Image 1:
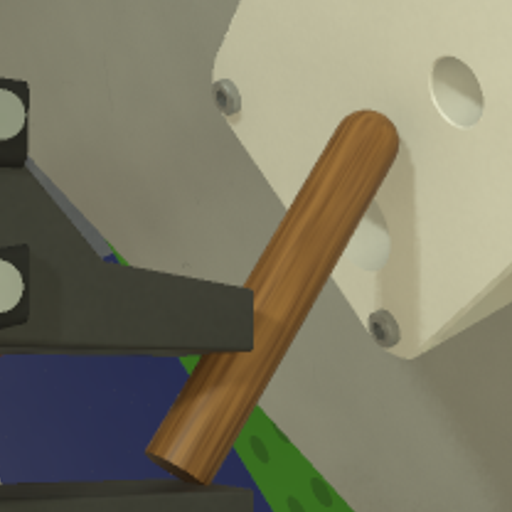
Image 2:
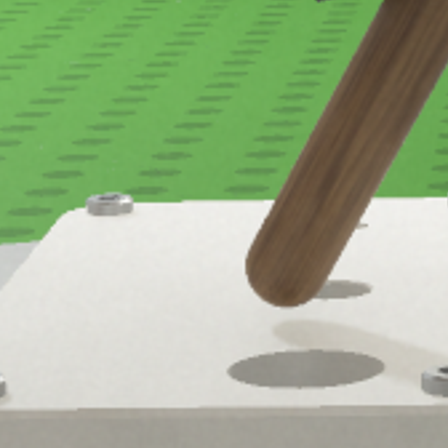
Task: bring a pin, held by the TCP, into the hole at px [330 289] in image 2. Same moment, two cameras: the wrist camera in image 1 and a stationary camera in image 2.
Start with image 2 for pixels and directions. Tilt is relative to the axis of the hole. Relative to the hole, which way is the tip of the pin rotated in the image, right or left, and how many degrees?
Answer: Left, 27.6 degrees
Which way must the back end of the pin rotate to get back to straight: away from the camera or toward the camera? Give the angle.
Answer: Away from the camera, 16.3°
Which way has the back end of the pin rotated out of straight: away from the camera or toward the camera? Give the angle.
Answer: Toward the camera, 16.3°
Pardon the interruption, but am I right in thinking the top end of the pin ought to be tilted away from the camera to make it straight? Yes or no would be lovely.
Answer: Yes
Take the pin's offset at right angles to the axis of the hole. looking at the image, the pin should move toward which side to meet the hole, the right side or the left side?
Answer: the right side
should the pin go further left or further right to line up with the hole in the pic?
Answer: further right
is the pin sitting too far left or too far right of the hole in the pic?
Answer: too far left
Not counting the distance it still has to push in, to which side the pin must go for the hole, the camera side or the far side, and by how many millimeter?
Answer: To the far side, 10.6 mm.
